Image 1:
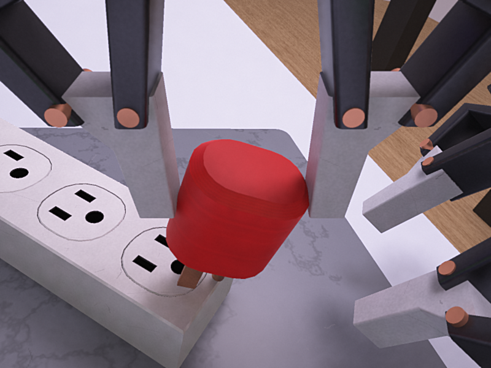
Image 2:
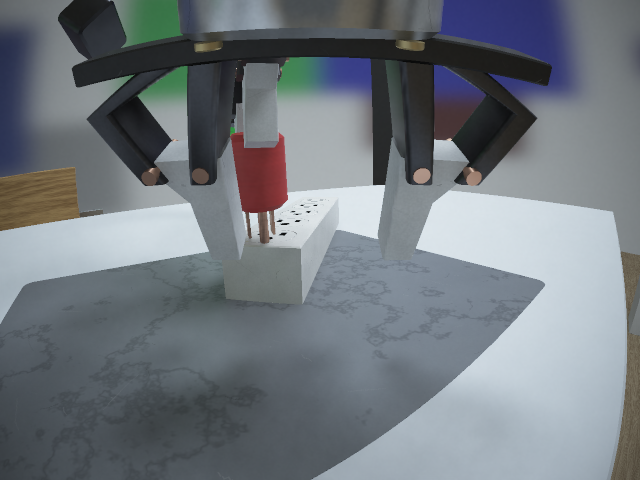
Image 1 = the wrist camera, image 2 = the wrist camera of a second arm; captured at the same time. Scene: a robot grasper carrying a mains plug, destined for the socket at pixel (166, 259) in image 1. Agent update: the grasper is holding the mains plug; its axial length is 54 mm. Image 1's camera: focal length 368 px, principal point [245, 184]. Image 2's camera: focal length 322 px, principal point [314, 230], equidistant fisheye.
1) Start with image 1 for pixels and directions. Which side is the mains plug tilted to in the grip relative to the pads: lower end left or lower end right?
left
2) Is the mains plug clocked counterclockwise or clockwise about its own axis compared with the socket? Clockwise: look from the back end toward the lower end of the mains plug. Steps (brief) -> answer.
Across its lower end, its midline runs from [179, 268] to [223, 277]
Matched to the socket, that would run from [183, 260] to [220, 286]
So it's rolled about 27° counterclockwise
Answer: counterclockwise
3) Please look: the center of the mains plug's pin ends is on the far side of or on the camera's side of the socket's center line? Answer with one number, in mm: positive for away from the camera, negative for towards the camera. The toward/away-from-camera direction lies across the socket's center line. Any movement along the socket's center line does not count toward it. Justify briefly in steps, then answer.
Image 1: lower end at [202, 273], socket at [166, 259]
Image 2: lower end at [263, 238], socket at [269, 235]
Let g be the gap along the axis, d the offset away from image 1's camera, and s the offset to the right in image 1
s ≈ 13.5 mm
In image 1 it looks -3.9 mm out along the axis: 0.61 g + 0.79 d - 0.06 s = -3.9
In image 2 it looks -1.0 mm out along the axis: 0.97 g + 0.03 d - 0.22 s = -1.0
Solving: g = 2.2 mm, d = -5.6 mm
Answer: -5.6
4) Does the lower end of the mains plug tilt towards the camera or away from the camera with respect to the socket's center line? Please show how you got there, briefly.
Lower end at [202, 273]
50 mm back along its center line: [251, 179]
If it were straight, that would be at [226, 165]
The difference has a component of 7.5 px towards the camera
At about 2.27 px/mm, that's 7.5 / 2.27 = 3.3 mm
Its back end leans asin(3.3 / 50) = 4° that way, so its lower end points away from the camera
Answer: away
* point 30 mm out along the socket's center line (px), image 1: [173, 201]
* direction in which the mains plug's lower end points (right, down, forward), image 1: [-0.34, 0.67, 0.66]
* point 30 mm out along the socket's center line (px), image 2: [267, 181]
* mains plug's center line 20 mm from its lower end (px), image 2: [259, 200]
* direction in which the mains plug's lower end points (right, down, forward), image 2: [0.04, 0.93, 0.36]
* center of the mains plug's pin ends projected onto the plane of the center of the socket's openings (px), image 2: [263, 242]
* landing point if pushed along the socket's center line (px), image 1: [201, 276]
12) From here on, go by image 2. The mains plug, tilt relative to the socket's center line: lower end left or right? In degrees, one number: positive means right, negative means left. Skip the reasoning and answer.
3
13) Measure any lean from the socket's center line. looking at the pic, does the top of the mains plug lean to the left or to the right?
left
